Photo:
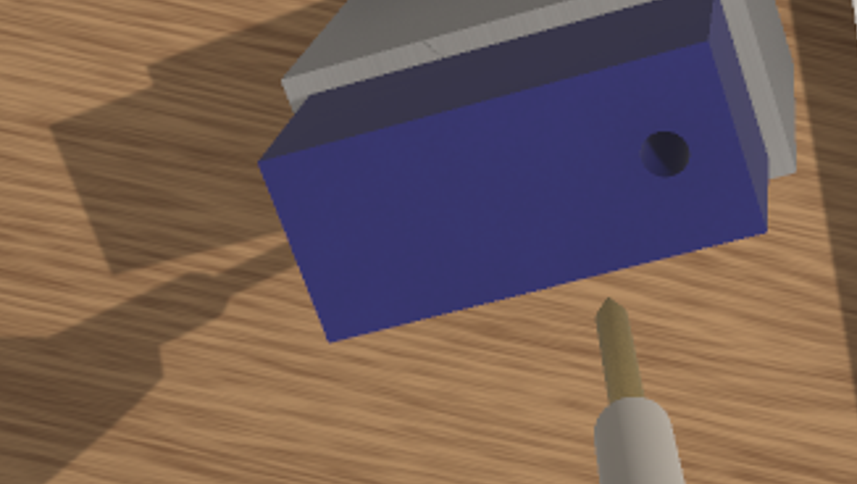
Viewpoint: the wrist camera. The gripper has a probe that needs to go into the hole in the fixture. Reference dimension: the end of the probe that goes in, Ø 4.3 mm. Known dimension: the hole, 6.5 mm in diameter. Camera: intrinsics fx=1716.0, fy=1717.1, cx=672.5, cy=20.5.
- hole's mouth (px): (665, 154)
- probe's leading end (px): (608, 299)
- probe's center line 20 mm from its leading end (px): (620, 364)
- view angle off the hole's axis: 22°
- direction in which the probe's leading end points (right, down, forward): [-0.11, -0.24, 0.96]
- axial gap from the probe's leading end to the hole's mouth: 2.5 mm
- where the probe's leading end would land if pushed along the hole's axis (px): (610, 291)

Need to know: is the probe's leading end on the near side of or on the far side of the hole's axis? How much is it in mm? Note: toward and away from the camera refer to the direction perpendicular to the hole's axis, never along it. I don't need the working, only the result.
20.9 mm to the far side

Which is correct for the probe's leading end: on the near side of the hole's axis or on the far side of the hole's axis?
far side

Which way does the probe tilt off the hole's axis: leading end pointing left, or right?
left

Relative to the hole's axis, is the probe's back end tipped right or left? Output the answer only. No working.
right

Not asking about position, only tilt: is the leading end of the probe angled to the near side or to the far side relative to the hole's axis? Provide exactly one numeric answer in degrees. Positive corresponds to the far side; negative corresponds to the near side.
5
